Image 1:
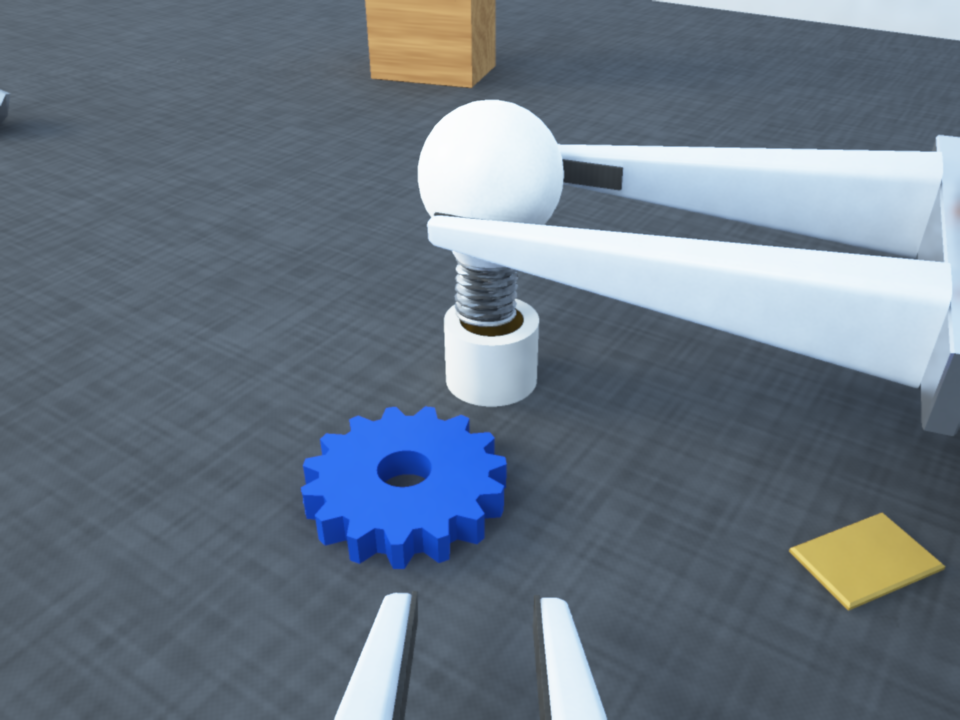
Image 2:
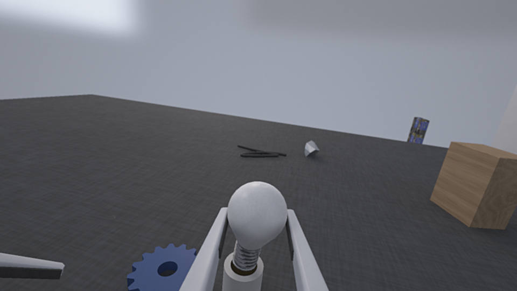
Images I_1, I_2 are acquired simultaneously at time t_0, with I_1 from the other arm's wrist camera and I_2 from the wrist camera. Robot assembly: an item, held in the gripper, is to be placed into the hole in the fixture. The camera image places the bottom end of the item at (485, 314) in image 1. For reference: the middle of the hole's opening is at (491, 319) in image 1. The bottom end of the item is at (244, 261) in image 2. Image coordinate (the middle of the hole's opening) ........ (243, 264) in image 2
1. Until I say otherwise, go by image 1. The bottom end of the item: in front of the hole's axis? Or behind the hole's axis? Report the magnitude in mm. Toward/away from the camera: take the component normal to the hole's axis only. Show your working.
Image 1: lower end at (485, 314), hole at (491, 319)
Image 2: lower end at (244, 261), hole at (243, 264)
Let g be the gap along the axis, d the offset away from image 1's camera, and s the offset to the right in image 1
s ≈ -1.8 mm
In image 1 it looks 1.3 mm out along the axis: 0.85 g + 0.53 d = 1.3
In image 2 it looks 0.0 mm across the axis (right is positive): 0.93 d + 0.36 s = 0.0
Solving: g = 1.1 mm, d = 0.7 mm
Answer: 0.7 mm behind
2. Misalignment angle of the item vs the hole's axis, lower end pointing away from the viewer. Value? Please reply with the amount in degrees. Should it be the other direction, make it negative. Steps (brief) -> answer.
Lower end at (485, 314)
50 mm back along its center line: (492, 129)
If it were straight, that would be at (484, 136)
The difference has a component of 8.3 px away from the viewer
At about 1.44 px/mm, that's 8.3 / 1.44 = 5.8 mm
Its back end leans asin(5.8 / 50) = 7° that way, so its lower end points toward the viewer
Answer: -7
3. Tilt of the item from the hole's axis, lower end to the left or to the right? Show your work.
Lower end at (485, 314)
50 mm back along its center line: (492, 129)
If it were straight, that would be at (484, 136)
The difference has a component of 8.2 px to the right
At about 4.12 px/mm, that's 8.2 / 4.12 = 2.0 mm
Its back end leans asin(2.0 / 50) = 2° that way, so its lower end points to the left
Answer: left
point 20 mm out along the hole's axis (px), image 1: (491, 253)
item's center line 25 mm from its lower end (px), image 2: (252, 229)
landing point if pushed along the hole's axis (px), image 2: (244, 262)
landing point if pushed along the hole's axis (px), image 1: (485, 317)
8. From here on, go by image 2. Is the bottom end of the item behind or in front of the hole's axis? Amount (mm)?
1.9 mm behind
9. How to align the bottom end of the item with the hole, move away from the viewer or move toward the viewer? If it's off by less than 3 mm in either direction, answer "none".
none
